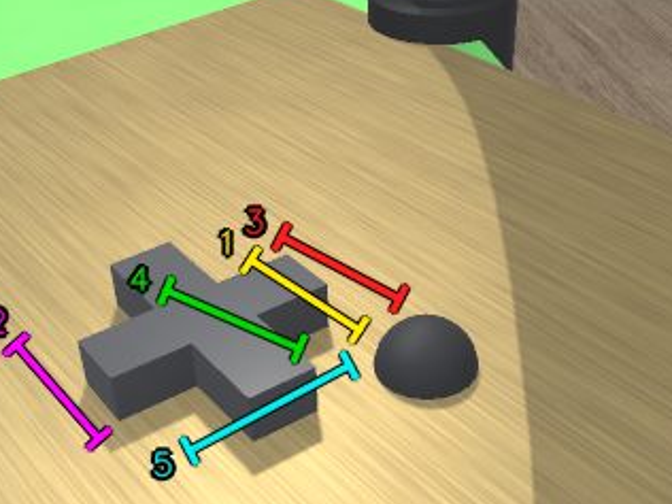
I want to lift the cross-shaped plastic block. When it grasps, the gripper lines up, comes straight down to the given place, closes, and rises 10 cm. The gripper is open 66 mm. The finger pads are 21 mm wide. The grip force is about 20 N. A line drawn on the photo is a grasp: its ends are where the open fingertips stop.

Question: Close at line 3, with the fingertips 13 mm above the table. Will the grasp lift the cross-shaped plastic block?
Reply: No.
